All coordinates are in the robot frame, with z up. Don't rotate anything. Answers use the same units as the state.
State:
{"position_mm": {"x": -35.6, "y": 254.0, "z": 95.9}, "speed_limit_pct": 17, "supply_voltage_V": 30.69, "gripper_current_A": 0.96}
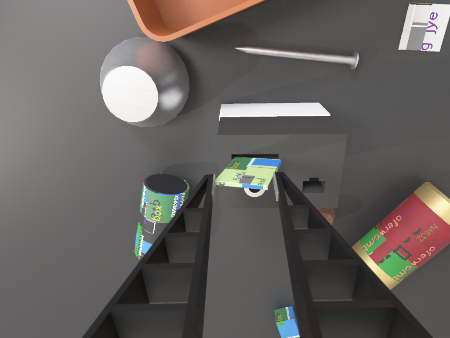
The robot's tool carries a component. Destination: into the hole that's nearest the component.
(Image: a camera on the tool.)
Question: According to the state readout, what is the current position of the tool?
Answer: {"x": -35.6, "y": 254.0, "z": 95.9}
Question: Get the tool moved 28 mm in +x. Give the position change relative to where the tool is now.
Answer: {"x": 28.0, "y": 0.0, "z": 0.0}
